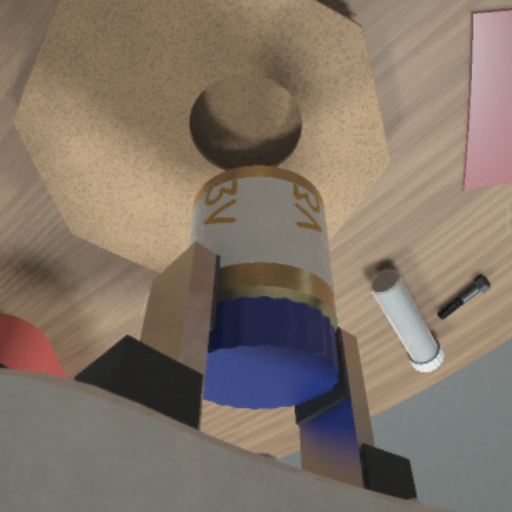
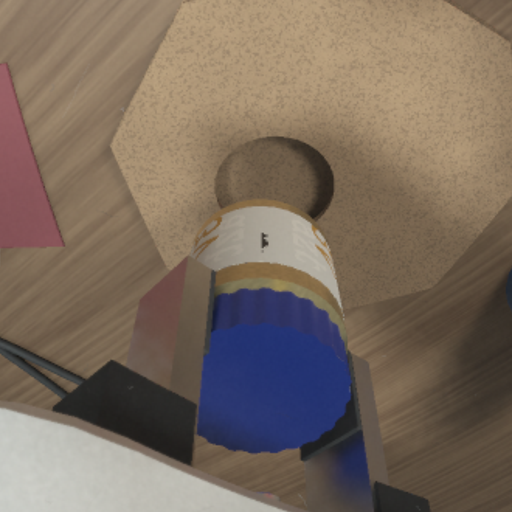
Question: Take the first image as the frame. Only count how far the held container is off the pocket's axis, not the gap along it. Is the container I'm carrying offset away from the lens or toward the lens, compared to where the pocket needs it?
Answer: It's offset away from the lens.
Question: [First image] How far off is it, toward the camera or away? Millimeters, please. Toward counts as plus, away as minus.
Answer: -4.4 mm
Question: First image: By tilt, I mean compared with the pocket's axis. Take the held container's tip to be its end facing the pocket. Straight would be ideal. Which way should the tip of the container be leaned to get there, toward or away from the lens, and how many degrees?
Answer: Away from the lens, 11°
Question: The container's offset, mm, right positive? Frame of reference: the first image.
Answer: 4.7 mm
